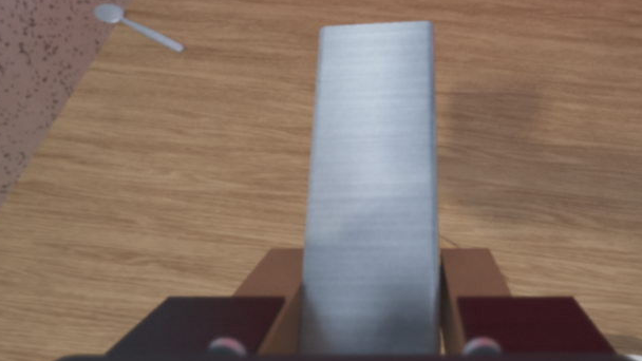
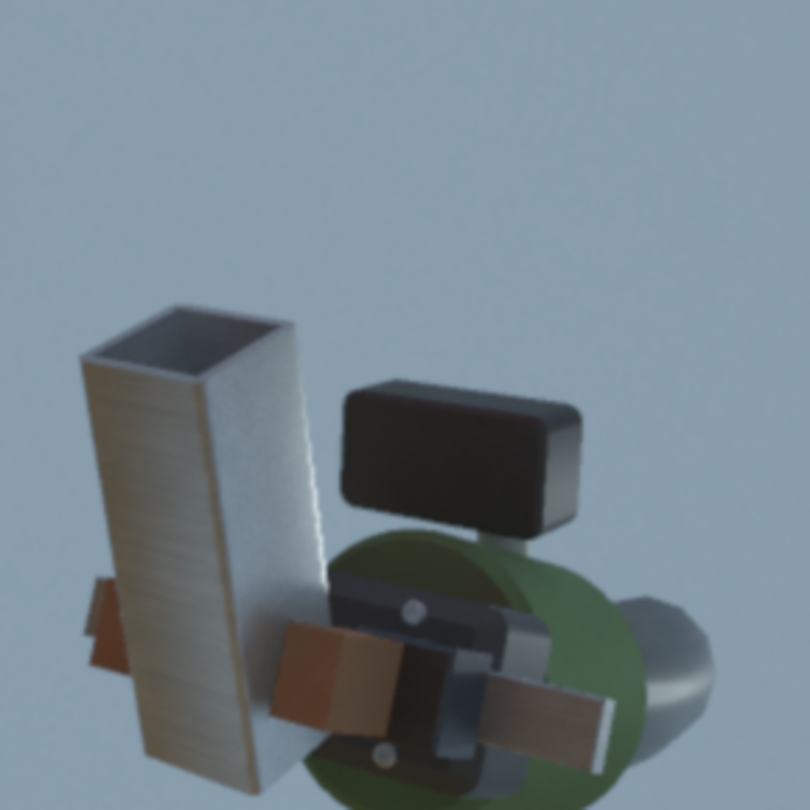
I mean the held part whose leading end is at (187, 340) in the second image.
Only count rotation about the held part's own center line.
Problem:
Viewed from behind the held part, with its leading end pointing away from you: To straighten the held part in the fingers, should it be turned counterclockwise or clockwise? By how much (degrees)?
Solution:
4.2° clockwise

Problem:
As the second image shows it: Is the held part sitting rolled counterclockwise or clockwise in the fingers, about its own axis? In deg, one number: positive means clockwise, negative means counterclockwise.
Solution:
4.2

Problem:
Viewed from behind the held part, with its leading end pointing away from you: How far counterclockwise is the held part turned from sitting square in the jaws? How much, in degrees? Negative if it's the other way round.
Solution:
4.2

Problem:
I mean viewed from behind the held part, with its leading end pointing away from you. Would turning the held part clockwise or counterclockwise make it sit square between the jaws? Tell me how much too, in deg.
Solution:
4.2° clockwise
